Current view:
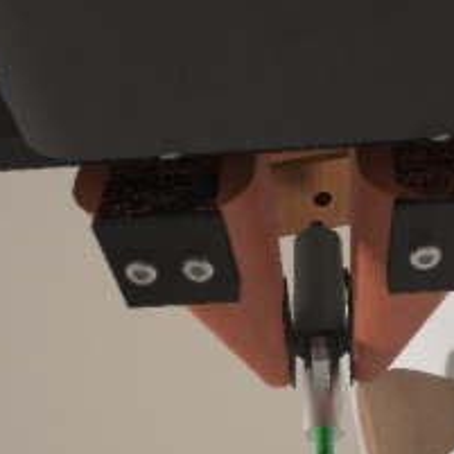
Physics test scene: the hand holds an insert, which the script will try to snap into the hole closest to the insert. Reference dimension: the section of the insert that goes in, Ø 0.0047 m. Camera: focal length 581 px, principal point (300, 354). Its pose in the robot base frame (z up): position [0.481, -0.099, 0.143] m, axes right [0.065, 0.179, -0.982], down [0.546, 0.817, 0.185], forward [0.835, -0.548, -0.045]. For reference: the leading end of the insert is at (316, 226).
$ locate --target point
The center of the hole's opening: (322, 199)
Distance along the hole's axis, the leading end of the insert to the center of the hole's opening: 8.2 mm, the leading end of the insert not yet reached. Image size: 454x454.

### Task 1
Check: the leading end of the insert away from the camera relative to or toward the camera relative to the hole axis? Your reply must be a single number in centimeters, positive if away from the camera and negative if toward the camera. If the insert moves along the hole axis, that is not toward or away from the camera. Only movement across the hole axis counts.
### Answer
0.11

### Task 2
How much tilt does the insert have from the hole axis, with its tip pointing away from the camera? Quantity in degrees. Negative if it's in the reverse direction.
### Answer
6

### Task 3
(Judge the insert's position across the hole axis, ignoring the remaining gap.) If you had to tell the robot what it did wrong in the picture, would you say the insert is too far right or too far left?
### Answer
I'd say it's too far left.

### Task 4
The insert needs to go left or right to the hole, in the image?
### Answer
Right

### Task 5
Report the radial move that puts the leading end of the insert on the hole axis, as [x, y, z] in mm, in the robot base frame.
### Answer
[-1.7, 0.0, -3.3]

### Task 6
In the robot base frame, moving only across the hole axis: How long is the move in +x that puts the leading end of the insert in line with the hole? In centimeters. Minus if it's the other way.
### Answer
-0.17

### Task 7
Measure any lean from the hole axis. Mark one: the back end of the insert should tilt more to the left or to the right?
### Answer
right

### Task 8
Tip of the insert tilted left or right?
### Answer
Right

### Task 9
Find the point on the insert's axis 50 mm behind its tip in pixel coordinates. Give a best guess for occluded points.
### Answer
(322, 379)

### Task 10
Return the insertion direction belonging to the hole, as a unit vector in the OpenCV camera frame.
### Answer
[-0.18, -0.82, 0.55]

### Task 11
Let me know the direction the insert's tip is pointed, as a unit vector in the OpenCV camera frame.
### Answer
[-0.01, -0.80, 0.60]
